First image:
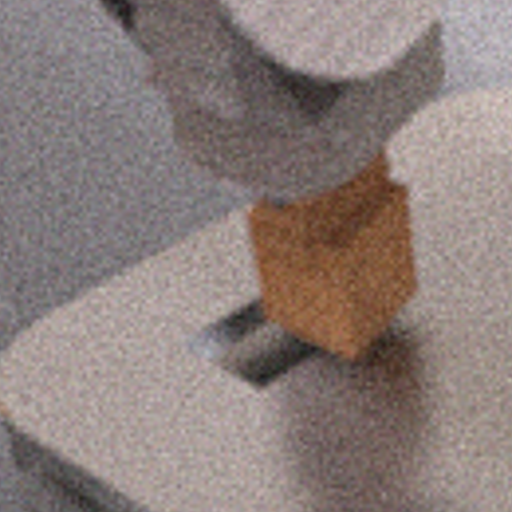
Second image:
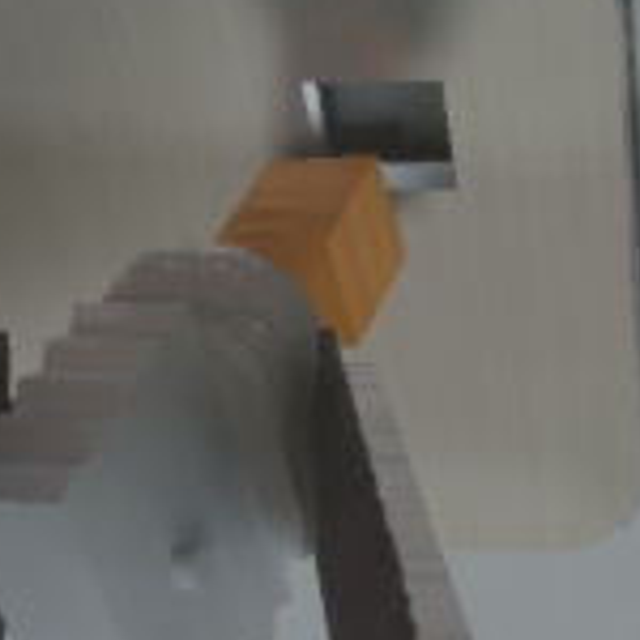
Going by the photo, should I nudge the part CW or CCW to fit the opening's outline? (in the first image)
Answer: Nudge it 8.2° CW.
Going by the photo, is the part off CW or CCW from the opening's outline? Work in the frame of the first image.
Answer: It's off 8.2° CCW.
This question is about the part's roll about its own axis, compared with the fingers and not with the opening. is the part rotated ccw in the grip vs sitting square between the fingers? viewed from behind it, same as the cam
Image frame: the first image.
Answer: yes
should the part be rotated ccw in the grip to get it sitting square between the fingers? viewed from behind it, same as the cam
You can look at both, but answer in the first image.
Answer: no
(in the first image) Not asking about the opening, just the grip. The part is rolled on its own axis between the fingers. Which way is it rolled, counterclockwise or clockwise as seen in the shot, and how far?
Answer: Counterclockwise, 18.5°
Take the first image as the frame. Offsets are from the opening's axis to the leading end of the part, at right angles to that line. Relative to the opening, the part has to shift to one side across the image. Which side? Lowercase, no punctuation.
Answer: left
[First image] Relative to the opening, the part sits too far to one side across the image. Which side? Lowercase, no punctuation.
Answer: right
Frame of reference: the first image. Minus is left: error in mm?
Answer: 7.9 mm
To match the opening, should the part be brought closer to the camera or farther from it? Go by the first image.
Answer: Closer
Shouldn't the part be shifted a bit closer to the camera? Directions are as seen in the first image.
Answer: Yes
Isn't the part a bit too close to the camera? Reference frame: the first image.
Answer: No
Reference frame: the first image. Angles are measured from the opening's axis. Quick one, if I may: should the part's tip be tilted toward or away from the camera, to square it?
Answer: Toward
